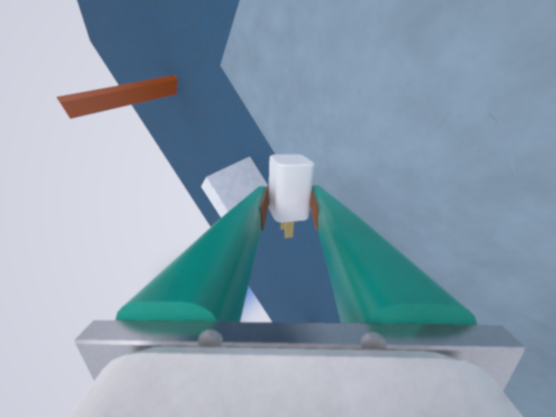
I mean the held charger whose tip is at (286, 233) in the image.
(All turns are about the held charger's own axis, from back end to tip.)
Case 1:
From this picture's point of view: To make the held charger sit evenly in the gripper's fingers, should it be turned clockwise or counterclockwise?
Clockwise
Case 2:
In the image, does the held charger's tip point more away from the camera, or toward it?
Away
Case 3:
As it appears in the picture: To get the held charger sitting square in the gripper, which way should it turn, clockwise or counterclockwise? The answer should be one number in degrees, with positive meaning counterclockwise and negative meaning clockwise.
-16.9
